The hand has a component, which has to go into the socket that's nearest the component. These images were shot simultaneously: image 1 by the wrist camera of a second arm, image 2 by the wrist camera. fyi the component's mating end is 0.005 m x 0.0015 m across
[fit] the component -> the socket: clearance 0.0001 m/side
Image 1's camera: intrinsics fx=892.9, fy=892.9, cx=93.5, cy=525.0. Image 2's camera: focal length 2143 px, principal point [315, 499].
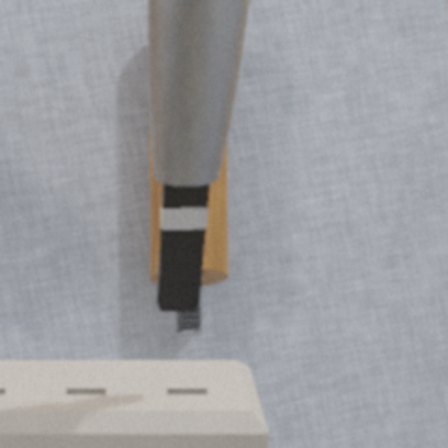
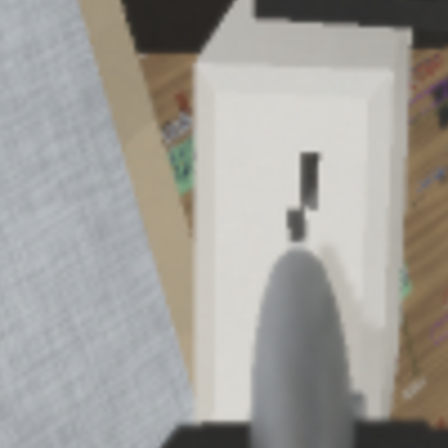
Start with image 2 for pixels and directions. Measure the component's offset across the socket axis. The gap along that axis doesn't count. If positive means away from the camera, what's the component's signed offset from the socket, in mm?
+1.9 mm
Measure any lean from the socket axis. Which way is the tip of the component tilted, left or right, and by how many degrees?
Left, 5.1 degrees
